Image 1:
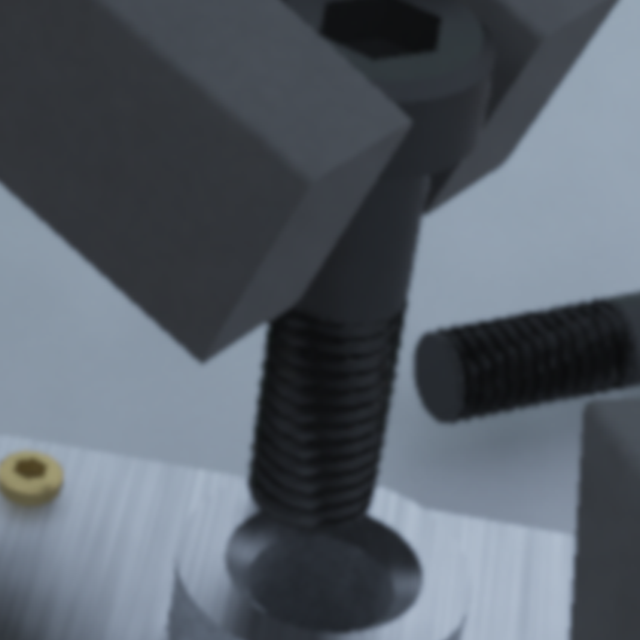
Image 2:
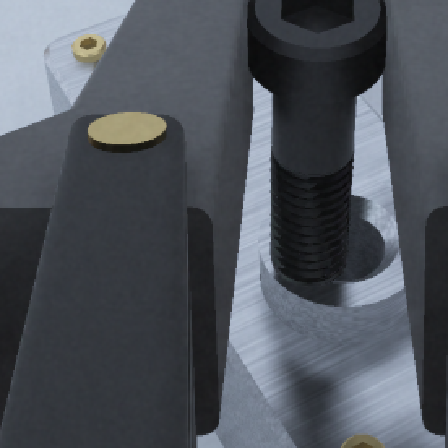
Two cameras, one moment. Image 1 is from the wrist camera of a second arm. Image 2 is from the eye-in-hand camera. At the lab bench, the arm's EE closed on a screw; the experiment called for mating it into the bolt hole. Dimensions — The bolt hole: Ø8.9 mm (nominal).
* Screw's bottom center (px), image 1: [310, 492]
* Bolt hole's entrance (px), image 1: [323, 565]
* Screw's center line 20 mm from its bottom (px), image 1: [350, 224]
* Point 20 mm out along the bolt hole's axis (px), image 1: [371, 292]
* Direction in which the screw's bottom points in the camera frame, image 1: [-0.02, 0.78, 0.63]
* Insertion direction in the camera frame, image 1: [-0.04, 0.79, 0.61]
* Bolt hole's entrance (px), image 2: [342, 237]
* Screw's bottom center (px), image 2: [308, 258]
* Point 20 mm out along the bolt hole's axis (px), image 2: [344, 97]
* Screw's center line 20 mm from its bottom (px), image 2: [313, 115]
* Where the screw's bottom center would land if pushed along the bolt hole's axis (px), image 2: [308, 267]
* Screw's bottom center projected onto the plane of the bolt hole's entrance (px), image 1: [307, 509]
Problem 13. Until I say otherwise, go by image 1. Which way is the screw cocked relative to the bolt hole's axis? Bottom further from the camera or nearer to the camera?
Further
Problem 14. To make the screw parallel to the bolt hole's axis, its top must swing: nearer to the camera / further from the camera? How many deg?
2° further
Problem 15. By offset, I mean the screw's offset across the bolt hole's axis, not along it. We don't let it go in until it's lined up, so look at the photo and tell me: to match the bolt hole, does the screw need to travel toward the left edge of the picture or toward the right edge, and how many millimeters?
Toward the right edge, 2 mm
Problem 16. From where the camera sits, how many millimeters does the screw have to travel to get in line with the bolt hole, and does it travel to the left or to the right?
2 mm, to the right
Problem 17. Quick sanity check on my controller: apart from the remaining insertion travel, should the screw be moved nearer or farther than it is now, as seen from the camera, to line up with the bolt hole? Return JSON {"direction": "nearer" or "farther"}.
{"direction": "nearer"}
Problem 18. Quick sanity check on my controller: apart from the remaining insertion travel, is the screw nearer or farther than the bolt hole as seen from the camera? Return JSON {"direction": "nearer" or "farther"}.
{"direction": "farther"}
